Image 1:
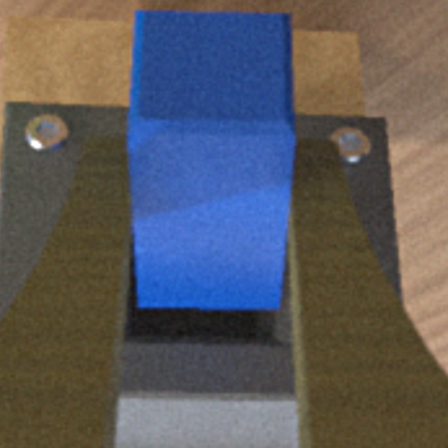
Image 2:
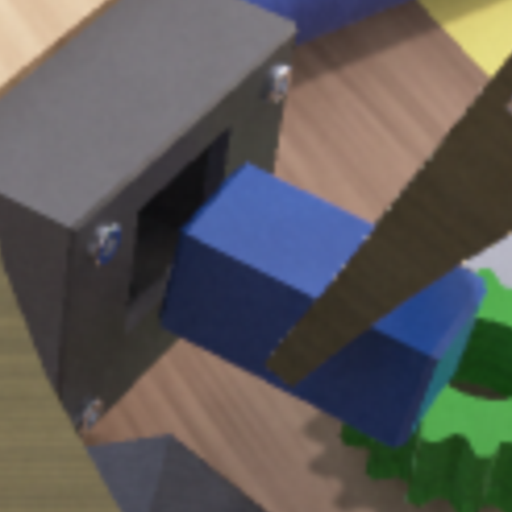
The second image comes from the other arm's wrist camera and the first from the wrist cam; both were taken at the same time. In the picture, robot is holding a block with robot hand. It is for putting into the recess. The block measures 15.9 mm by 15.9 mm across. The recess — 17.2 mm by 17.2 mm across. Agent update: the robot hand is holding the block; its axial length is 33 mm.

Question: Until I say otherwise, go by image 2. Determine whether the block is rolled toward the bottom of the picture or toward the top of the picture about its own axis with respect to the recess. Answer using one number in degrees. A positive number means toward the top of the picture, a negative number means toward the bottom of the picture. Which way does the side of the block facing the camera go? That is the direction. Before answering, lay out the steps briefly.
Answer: Across its tip, its midline runs from (185, 282) to (208, 199)
Matched to the recess, that would run from (186, 281) to (207, 200)
So it's rolled about 2° toward the top of the picture
So: 2

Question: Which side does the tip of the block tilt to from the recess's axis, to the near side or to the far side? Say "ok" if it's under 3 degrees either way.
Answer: near side

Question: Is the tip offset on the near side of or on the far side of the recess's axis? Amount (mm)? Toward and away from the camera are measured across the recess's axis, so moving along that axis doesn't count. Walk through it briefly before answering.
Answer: Image 2: tip at (196, 241), recess at (177, 230)
Image 1: tip at (209, 254), recess at (203, 265)
Let g be the gap along the axis, d the offset away from image 2's camera, and s the offset downward in image 2
s ≈ 0.3 mm
In image 2 it looks 2.7 mm out along the axis: 0.94 g + 0.35 d = 2.7
In image 1 it looks 0.4 mm across the axis (right is positive): -0.82 d + 0.57 s = 0.4
Solving: g = 3.0 mm, d = -0.3 mm
So: 0.3 mm to the near side
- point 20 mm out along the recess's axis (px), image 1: (220, 177)
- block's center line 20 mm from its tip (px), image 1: (211, 148)
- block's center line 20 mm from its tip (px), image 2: (344, 316)
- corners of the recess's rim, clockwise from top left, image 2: (144, 213), (222, 140), (208, 245), (132, 318)
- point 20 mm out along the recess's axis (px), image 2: (320, 300)
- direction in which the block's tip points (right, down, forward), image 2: [-0.84, -0.45, 0.32]
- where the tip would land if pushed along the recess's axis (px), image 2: (175, 231)
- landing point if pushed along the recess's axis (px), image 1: (207, 266)

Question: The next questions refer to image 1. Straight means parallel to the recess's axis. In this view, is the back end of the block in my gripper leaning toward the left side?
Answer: Yes

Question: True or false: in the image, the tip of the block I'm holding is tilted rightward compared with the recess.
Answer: True
